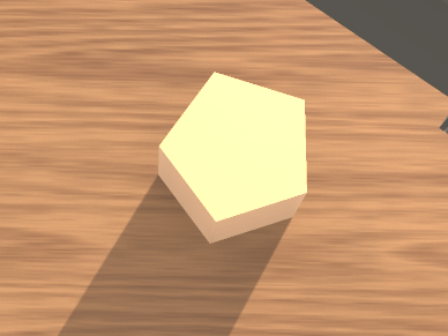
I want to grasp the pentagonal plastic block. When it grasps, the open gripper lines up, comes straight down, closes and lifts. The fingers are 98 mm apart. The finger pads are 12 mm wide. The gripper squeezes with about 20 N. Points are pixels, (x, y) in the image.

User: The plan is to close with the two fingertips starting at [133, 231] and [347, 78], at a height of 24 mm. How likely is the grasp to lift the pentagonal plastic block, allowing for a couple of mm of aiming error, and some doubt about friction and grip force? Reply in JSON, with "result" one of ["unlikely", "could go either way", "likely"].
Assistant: {"result": "likely"}
